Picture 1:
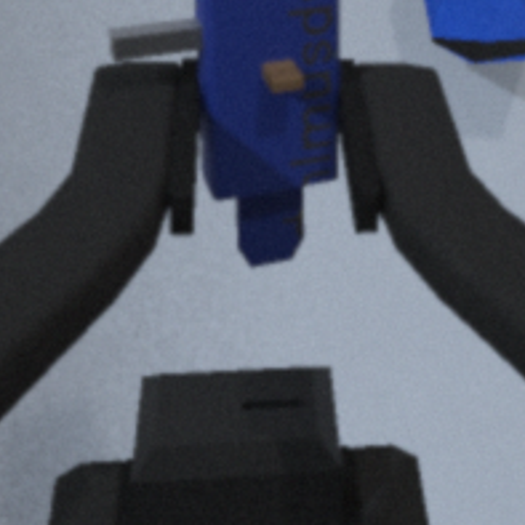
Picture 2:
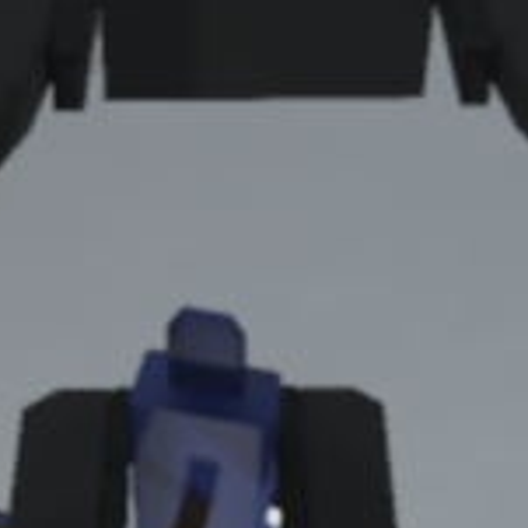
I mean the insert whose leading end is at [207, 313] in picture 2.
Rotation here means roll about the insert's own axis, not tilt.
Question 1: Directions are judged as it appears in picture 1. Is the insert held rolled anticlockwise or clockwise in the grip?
anticlockwise
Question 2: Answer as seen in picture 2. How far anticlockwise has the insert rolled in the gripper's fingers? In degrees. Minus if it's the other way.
-14
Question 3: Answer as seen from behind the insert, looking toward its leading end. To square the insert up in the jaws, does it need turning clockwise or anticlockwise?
clockwise
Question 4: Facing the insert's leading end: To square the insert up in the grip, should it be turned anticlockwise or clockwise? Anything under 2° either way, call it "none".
anticlockwise
